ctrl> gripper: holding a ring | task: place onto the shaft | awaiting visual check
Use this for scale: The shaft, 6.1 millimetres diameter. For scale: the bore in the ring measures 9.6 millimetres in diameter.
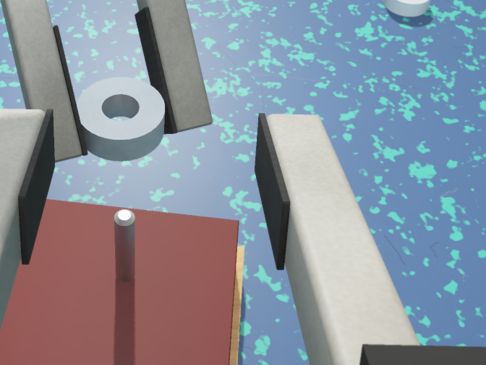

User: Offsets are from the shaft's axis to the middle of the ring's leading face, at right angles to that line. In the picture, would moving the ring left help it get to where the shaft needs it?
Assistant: No

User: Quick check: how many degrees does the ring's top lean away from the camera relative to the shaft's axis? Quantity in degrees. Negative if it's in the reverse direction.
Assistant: 0

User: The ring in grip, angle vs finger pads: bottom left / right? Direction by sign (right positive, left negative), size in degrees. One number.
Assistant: 0

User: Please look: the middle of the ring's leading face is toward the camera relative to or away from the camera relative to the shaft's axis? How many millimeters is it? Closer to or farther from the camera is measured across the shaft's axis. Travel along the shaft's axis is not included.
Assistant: 0.3 mm toward

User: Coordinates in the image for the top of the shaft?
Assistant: [124, 215]

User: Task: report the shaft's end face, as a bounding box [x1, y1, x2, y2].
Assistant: [118, 210, 130, 220]

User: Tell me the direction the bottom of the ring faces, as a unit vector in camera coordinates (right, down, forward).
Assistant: [-0.01, 0.70, 0.72]

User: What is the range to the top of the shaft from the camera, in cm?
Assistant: 24.2 cm

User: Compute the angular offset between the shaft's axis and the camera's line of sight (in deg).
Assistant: 38

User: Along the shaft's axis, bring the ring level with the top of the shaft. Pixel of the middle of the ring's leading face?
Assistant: [122, 215]
